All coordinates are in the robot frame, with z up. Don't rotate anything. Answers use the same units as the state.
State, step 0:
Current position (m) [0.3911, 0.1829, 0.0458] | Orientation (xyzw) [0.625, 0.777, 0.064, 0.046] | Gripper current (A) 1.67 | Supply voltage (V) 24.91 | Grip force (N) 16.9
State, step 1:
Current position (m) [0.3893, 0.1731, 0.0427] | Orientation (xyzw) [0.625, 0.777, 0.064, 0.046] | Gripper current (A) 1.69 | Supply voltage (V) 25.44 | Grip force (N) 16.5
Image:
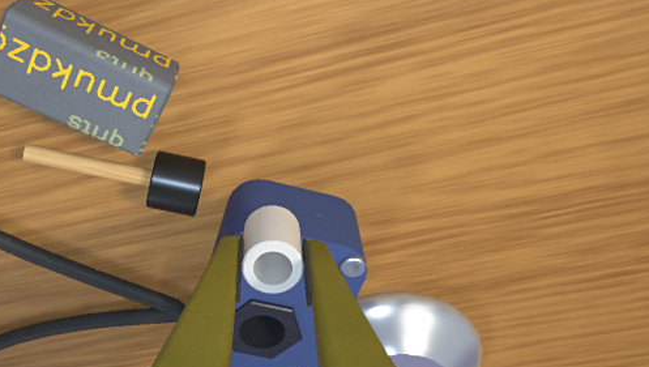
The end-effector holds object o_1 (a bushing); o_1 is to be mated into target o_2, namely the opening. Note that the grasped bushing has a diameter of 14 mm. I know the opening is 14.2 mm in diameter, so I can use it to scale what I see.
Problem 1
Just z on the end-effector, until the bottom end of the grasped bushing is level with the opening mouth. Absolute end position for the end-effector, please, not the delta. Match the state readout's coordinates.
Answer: [0.3893, 0.1731, 0.0353]
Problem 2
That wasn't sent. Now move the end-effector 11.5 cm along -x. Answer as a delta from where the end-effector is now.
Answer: [-0.1150, 0.0000, 0.0000]
